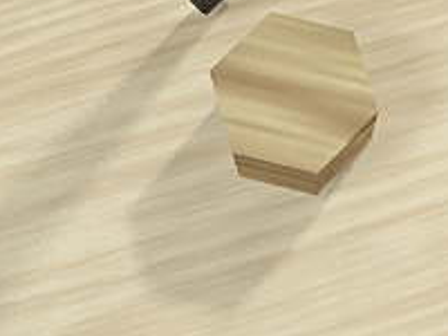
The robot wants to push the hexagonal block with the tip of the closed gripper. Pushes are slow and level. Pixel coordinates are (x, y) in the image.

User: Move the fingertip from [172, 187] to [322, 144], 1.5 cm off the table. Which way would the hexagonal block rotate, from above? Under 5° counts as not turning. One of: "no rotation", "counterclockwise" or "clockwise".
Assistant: counterclockwise
